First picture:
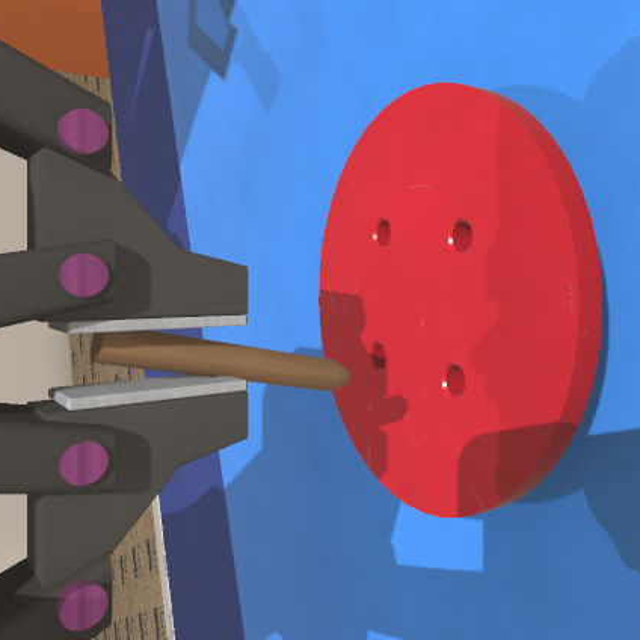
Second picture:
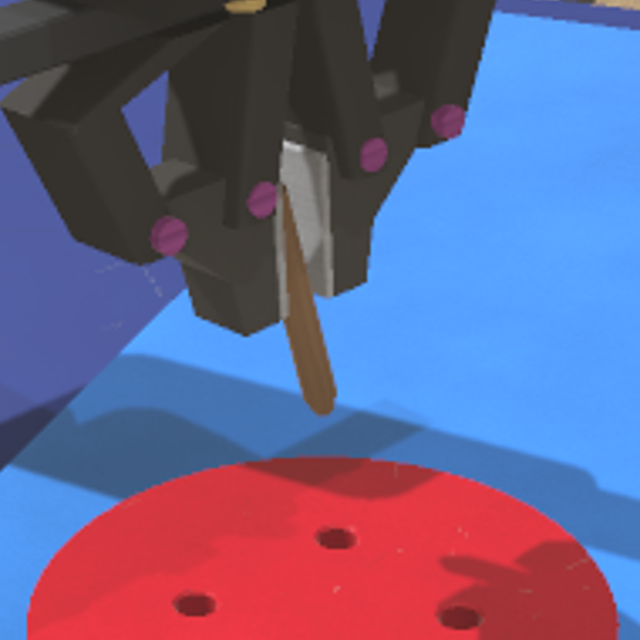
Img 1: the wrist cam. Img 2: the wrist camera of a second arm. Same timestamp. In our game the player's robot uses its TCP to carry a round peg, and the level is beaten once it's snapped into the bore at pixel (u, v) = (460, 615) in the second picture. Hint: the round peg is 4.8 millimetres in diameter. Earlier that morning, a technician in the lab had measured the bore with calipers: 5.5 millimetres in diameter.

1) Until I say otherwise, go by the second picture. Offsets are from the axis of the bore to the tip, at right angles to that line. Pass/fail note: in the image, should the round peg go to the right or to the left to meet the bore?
To the right
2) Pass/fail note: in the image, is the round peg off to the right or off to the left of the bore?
Off to the left
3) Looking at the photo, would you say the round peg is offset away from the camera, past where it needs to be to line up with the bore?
Yes
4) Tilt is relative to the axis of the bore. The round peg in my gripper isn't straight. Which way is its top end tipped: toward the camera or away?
Toward the camera.
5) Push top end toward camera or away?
away
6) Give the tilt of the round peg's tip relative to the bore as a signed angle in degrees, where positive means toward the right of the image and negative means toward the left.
+11°
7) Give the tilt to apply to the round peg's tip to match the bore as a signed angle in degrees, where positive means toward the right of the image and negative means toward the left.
-11°
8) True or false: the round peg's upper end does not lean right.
true
